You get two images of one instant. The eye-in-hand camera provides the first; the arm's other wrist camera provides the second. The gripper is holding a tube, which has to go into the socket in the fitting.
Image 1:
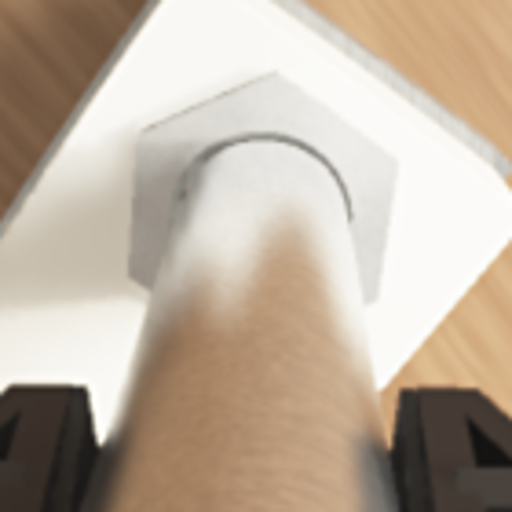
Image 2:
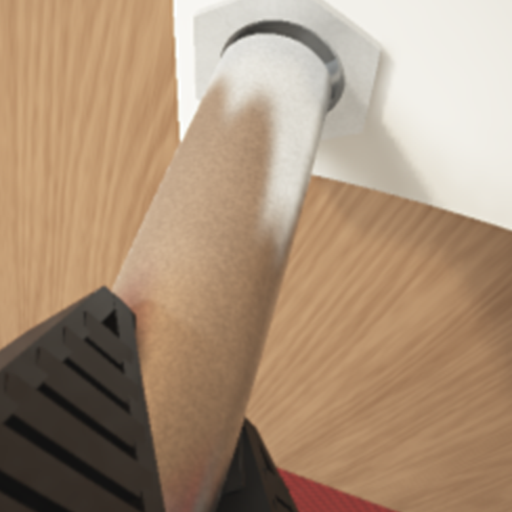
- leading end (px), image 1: x=263, y=221
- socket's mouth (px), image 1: x=260, y=219
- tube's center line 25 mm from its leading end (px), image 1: x=259, y=276
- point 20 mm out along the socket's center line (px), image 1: x=258, y=261
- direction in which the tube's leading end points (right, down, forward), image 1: [0.03, -0.47, 0.88]
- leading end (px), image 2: x=274, y=82
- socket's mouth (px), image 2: x=281, y=74
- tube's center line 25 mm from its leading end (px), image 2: x=248, y=154
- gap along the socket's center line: 4 mm
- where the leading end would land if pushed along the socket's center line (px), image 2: x=277, y=73
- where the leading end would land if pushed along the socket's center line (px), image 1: x=263, y=214
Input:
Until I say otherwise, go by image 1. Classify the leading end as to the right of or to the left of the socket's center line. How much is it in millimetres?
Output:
0 mm
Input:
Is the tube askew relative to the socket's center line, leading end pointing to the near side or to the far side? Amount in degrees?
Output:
0 deg
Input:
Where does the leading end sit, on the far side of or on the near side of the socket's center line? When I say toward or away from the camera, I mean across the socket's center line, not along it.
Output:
near side
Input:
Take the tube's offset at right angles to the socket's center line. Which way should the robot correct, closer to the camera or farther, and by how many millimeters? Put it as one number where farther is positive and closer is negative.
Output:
+1 mm
